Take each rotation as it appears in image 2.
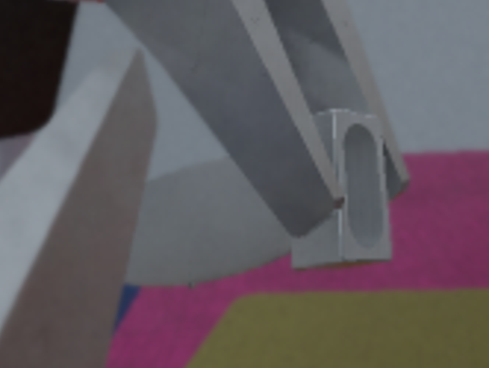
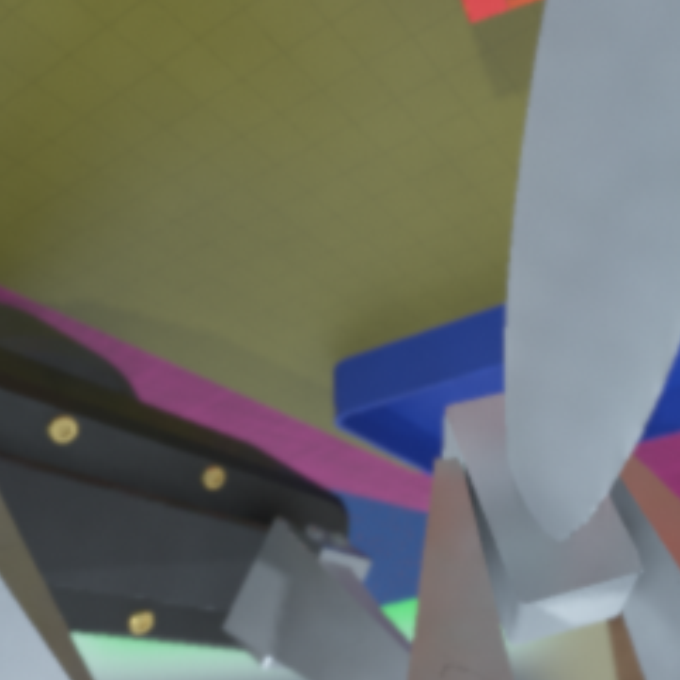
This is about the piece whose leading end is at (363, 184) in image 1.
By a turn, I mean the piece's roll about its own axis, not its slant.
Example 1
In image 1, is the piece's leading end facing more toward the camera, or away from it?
Toward

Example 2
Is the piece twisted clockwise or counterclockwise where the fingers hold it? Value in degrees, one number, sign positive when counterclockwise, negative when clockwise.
11.9
